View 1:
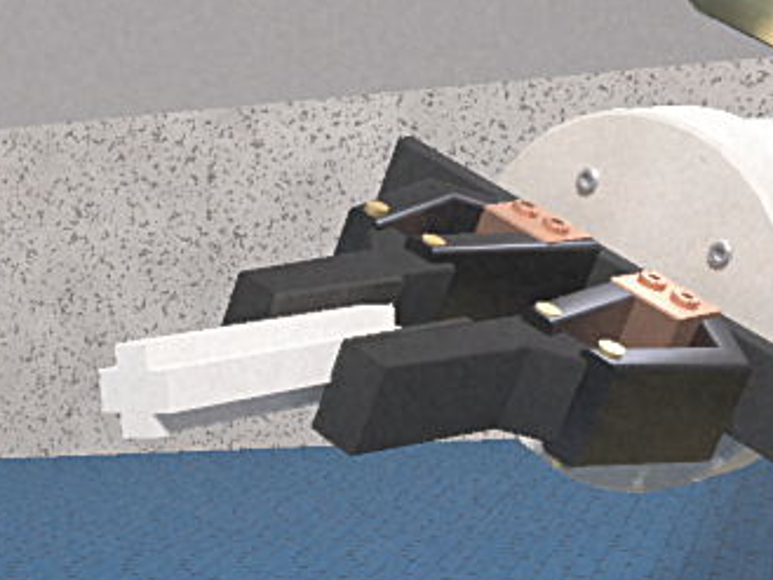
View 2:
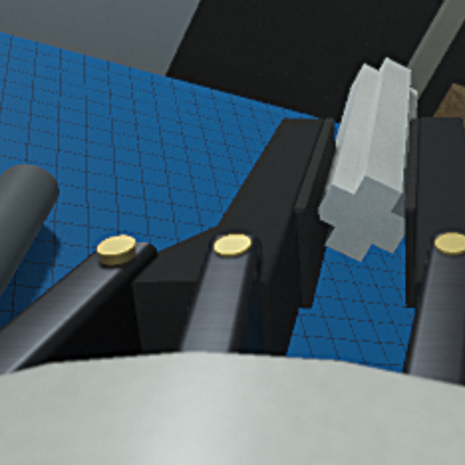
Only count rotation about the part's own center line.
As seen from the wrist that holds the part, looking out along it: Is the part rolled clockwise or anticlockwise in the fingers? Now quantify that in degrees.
29° clockwise

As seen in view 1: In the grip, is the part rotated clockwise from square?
no

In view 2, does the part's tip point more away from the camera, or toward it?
away

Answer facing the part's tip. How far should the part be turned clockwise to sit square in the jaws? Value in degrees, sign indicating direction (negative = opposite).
29

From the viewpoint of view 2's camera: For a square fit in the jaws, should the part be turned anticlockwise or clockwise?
anticlockwise
